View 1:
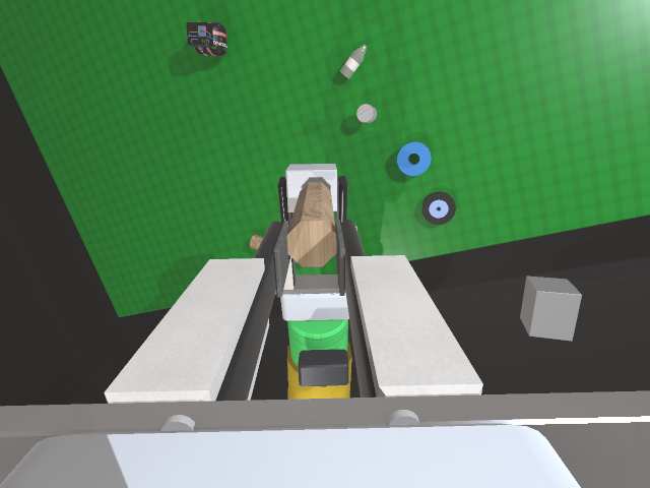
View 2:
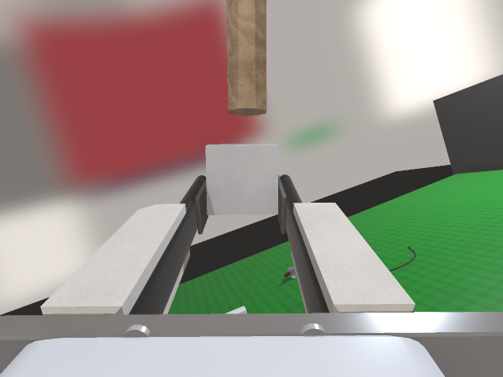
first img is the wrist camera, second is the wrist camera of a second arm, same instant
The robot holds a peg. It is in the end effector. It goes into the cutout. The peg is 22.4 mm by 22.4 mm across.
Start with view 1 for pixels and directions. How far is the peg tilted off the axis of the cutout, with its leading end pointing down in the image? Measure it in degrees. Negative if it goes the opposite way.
0
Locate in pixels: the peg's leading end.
(315, 197)
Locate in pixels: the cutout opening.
(315, 192)
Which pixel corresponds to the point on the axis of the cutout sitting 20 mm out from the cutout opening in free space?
(315, 197)
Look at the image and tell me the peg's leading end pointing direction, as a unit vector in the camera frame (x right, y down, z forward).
[-0.01, -0.33, 0.94]
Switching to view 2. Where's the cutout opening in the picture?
(247, 145)
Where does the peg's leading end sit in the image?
(247, 112)
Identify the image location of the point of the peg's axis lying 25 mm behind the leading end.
(247, 69)
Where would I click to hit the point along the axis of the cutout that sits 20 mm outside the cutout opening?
(247, 112)
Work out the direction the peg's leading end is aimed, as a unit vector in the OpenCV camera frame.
[0.01, 1.00, 0.08]
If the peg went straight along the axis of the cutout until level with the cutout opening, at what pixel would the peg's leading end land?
(247, 145)
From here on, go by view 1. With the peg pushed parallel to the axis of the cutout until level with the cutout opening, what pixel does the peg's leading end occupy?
(315, 192)
